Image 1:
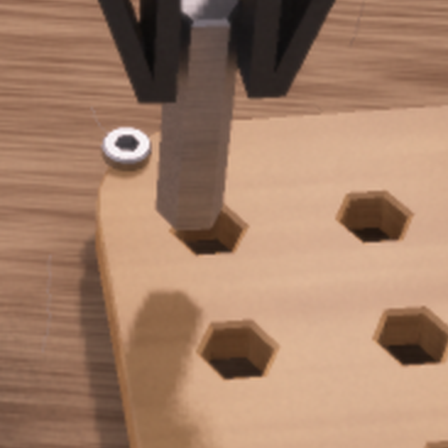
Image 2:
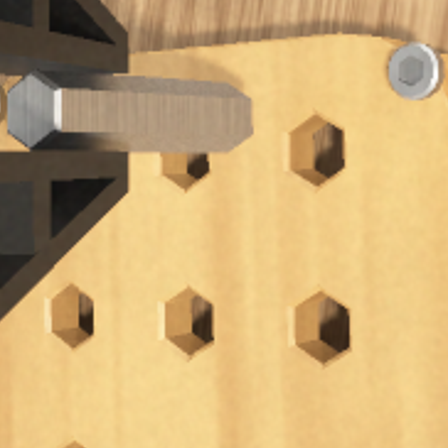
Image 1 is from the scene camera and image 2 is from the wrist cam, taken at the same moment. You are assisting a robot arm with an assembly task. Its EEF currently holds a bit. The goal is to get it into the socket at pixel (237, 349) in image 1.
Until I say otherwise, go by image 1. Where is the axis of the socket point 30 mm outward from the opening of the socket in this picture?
[258, 175]
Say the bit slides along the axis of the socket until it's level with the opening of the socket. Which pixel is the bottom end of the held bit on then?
[184, 262]
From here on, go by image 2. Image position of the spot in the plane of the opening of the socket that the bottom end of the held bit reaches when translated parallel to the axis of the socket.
[273, 119]
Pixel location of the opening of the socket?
[181, 156]
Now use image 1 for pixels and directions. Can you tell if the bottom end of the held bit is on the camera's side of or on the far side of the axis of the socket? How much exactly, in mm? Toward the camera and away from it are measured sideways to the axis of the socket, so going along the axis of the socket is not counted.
far side, 13 mm
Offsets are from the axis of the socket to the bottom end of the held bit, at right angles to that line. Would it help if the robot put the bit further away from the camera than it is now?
No
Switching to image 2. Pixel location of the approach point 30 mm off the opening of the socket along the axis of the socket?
[18, 156]
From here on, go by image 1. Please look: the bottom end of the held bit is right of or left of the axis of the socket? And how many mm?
left, 8 mm
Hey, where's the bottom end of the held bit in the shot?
[189, 211]
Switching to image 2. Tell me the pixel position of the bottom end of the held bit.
[230, 117]
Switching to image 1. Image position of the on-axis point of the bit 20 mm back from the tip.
[198, 92]
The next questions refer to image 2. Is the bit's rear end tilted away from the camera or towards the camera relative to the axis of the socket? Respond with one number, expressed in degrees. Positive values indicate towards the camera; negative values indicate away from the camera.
0
